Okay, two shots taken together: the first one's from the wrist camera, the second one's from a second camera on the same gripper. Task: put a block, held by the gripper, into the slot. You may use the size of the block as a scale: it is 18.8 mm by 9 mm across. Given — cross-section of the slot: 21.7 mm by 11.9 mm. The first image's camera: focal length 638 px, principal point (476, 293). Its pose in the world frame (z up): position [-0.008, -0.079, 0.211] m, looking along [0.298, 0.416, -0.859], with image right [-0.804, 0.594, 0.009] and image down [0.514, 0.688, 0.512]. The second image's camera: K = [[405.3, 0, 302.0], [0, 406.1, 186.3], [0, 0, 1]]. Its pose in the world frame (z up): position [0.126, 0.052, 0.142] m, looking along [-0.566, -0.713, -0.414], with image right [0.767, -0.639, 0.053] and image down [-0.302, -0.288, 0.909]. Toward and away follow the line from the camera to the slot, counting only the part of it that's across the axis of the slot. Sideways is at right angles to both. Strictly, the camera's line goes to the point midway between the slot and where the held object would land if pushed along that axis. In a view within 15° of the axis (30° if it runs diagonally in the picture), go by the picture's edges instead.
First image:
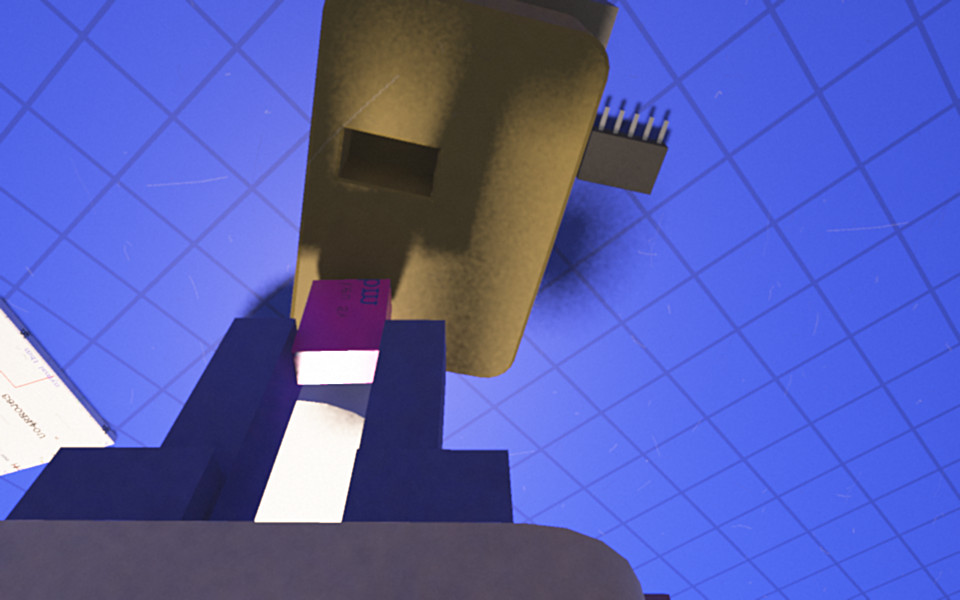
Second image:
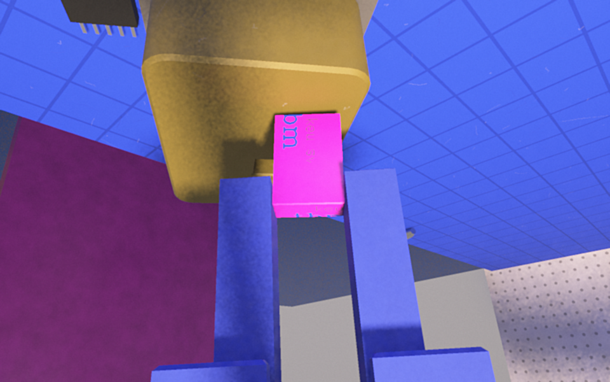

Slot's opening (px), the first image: (388, 164)
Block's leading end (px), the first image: (353, 294)
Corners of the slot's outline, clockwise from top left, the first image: (344, 127), (440, 149), (430, 198), (337, 178)
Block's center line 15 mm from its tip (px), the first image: (346, 329)
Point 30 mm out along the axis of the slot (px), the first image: (371, 218)
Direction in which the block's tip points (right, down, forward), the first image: [-0.06, -0.54, 0.84]
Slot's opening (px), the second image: (282, 168)
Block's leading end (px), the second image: (307, 122)
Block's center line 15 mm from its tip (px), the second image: (308, 166)
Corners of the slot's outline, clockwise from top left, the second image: (255, 159), (314, 161), (308, 176), (253, 174)
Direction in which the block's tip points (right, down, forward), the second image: [0.00, -0.90, 0.44]
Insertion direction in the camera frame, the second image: [-0.05, -0.91, 0.41]
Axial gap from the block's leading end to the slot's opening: 2.2 mm
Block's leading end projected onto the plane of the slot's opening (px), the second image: (307, 116)
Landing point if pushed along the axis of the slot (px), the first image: (354, 289)
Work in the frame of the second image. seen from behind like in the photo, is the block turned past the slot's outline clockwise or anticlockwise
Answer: anticlockwise
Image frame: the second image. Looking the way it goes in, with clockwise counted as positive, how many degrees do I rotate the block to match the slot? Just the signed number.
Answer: +12
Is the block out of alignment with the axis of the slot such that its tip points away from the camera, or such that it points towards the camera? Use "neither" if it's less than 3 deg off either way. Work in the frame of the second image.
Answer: neither
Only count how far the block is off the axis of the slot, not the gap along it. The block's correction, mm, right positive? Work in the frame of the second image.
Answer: -9.2 mm
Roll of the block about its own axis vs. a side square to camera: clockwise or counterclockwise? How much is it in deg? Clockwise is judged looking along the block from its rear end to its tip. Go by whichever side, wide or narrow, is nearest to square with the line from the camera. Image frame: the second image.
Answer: 1 deg counterclockwise
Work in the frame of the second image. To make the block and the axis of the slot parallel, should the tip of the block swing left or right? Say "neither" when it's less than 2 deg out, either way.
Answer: Left
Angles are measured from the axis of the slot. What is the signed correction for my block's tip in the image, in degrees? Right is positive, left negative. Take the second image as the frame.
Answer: -3°
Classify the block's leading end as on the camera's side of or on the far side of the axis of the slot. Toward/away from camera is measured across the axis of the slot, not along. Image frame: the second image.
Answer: Camera's side
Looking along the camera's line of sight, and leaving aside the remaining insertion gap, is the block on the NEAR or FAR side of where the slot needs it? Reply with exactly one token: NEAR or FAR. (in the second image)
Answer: NEAR
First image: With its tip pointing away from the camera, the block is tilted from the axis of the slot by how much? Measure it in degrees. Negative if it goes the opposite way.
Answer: -1
